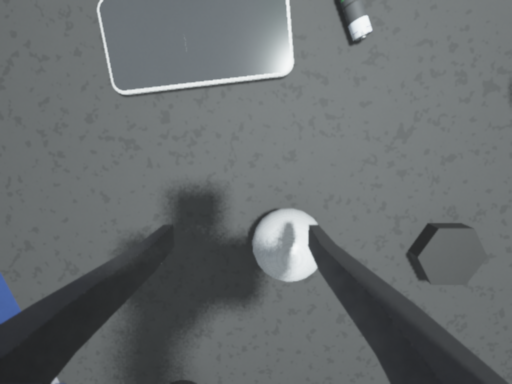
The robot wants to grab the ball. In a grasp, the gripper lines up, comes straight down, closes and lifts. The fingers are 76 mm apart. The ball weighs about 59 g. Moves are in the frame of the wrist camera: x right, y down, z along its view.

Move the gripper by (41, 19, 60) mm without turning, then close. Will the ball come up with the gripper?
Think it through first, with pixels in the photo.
Open fingertips: (248, 247) and (345, 247)
Their height above the table: 34 mm
Way in: clear.
The fingers overlap it by 23 mm from their tips.
Width at the pads: 55 mm
Once gripped, the pads press on it about 10° from head-on.
Weight: about 59 g
Center of mass: (288, 244), 1 mm horizontally from the middle of where it's gripped
The pads can hold that.
Answer: Yes
